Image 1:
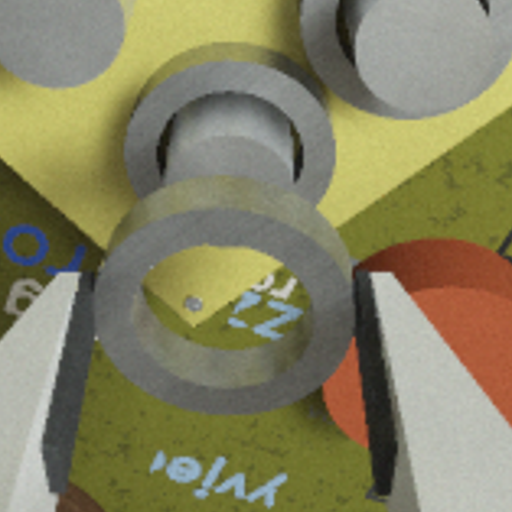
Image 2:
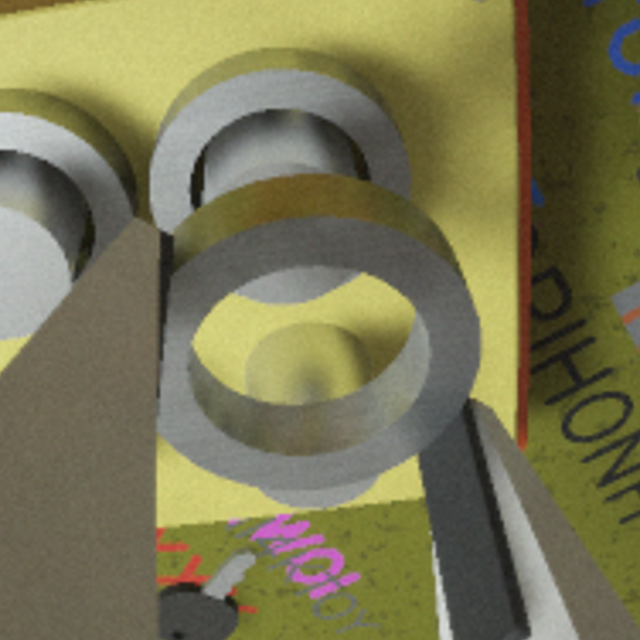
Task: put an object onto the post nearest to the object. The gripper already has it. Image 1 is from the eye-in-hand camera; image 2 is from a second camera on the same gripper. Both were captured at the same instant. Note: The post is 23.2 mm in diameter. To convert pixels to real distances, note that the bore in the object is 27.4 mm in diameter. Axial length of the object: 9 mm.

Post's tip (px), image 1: [228, 193]
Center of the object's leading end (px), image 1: [227, 283]
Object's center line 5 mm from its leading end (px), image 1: [224, 302]
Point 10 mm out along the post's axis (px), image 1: [227, 224]
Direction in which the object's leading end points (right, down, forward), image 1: [0.05, -0.58, 0.82]
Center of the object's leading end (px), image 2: [302, 318]
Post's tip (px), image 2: [283, 236]
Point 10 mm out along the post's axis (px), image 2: [286, 275]
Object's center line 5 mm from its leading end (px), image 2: [306, 343]
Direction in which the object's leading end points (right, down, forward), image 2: [-0.08, -0.58, 0.81]
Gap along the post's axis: 23.1 mm
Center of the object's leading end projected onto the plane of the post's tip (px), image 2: [293, 222]
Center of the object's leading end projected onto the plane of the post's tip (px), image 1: [229, 206]
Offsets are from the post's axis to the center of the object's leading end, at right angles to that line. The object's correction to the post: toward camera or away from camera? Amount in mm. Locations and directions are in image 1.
Toward camera, 2.7 mm.
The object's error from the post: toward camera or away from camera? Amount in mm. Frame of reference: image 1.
Away from camera, 2.7 mm.
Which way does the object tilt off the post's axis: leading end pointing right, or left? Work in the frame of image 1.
Right
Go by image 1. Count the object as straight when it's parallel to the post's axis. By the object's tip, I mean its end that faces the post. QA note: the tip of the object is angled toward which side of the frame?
Right
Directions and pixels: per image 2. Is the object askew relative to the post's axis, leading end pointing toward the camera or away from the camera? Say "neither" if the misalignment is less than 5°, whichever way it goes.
neither
